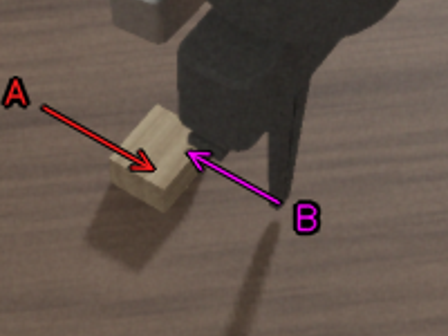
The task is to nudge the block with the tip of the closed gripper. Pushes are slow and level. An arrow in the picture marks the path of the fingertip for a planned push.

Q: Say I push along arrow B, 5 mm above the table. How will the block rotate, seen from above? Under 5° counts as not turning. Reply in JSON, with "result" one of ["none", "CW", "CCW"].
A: {"result": "CCW"}
